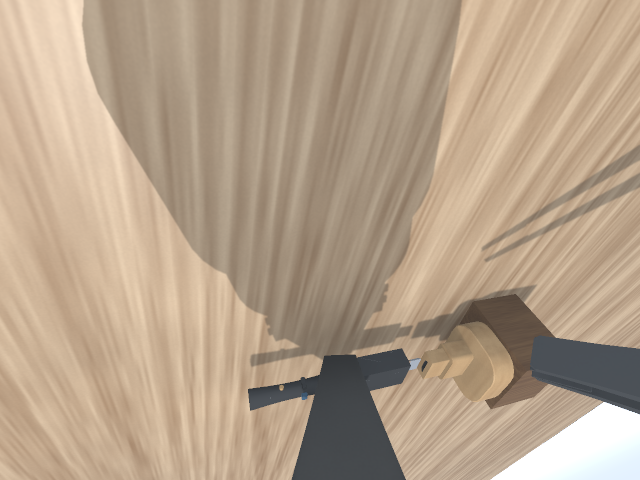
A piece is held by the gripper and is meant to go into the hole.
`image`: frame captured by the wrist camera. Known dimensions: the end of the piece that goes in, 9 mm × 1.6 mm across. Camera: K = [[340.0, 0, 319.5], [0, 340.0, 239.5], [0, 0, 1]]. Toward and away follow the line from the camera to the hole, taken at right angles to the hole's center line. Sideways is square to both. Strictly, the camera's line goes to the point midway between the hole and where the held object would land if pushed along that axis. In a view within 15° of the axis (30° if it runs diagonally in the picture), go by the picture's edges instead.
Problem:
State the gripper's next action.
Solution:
Shift the piece 1.9 mm toward the bottom of the picture. Then push it straight in.

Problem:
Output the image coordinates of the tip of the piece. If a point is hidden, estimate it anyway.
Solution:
(417, 362)

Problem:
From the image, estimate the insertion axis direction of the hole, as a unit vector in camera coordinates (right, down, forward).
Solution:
[0.96, -0.10, 0.27]

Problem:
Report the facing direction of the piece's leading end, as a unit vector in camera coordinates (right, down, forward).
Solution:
[0.96, -0.10, 0.27]

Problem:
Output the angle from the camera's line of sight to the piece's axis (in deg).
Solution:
62

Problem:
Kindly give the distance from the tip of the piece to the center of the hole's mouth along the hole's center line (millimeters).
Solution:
2.7

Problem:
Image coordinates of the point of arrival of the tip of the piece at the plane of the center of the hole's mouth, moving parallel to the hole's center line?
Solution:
(422, 361)
